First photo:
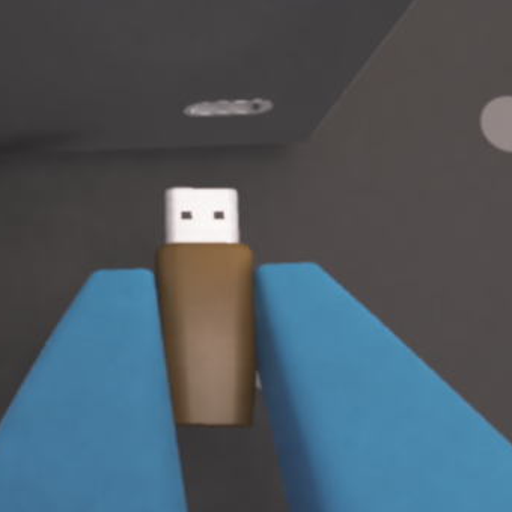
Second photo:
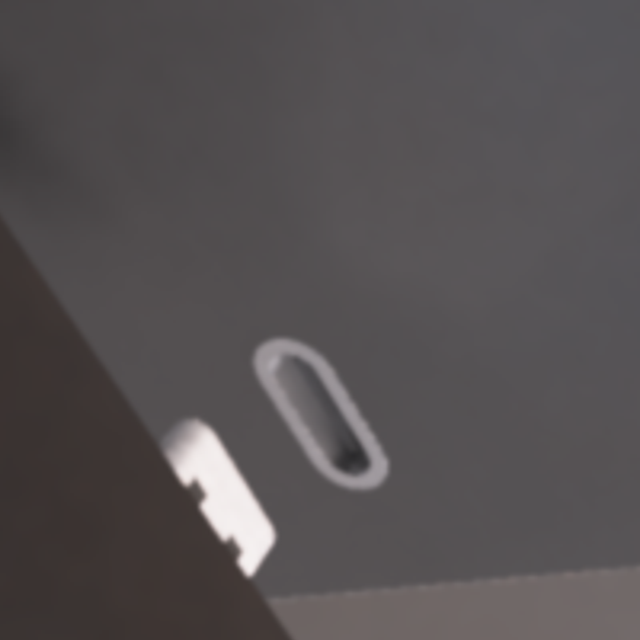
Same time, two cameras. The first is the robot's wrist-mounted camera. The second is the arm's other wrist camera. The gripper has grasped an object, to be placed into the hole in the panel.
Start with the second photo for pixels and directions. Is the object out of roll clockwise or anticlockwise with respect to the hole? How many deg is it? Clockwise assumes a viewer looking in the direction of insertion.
0°

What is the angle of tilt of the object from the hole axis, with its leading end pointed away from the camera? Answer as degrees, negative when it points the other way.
3

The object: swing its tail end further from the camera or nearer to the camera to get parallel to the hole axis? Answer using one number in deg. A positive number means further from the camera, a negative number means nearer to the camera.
3

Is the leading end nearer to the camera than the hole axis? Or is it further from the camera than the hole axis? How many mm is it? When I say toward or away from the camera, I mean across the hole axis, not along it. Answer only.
4.5 mm nearer
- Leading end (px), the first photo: (200, 190)
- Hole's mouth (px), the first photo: (228, 108)
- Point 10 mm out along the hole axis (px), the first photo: (234, 188)
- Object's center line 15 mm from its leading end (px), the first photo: (204, 320)
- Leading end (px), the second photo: (225, 481)
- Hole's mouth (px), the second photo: (321, 415)
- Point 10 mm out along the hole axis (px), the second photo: (240, 540)
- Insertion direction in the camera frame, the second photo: [0.47, -0.72, 0.50]
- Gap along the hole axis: 10.7 mm
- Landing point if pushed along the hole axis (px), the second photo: (316, 346)
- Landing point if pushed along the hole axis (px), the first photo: (193, 103)

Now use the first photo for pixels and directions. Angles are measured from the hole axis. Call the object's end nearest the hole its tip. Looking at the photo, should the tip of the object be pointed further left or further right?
It should be pointed further left.

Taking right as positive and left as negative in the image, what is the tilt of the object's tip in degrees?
2°
